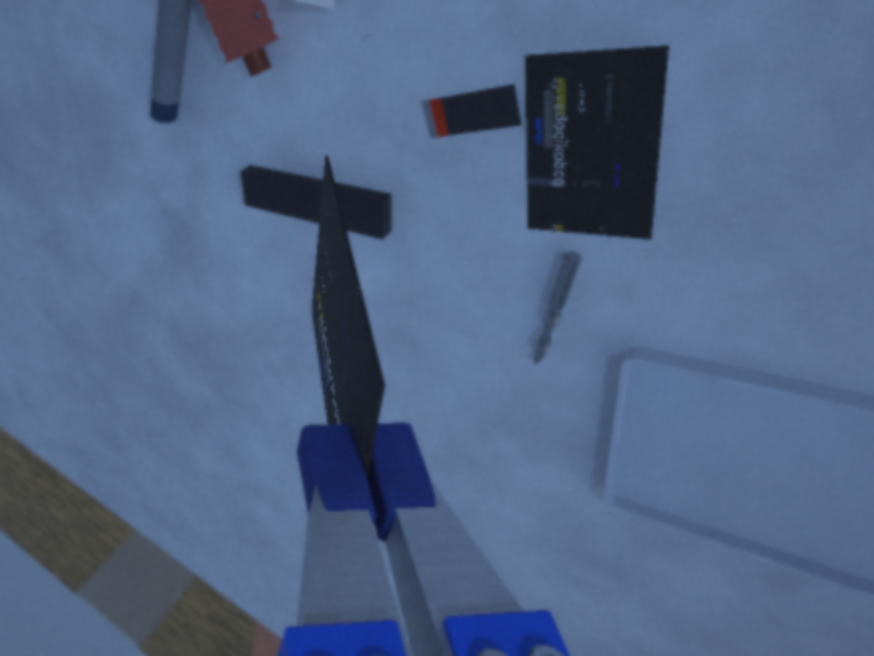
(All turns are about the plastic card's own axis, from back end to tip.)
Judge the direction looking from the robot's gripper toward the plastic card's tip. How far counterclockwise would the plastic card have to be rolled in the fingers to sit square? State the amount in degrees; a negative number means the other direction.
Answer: -4
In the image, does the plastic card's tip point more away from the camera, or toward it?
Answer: Away
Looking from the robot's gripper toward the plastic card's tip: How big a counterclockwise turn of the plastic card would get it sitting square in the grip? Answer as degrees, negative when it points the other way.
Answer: -4
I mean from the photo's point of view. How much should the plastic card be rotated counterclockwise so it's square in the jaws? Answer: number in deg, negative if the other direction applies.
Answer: -4
